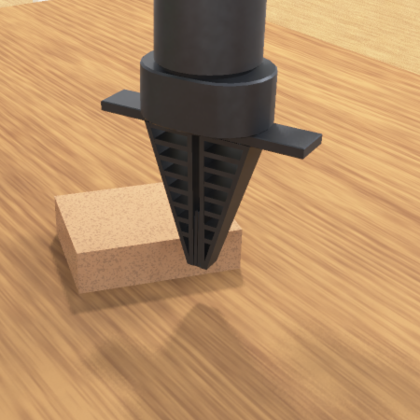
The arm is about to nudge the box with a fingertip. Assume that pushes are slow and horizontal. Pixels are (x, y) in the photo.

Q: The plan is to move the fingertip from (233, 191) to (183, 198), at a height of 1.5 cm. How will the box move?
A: It slides, and turns counterclockwise by about 15° (seen from above).
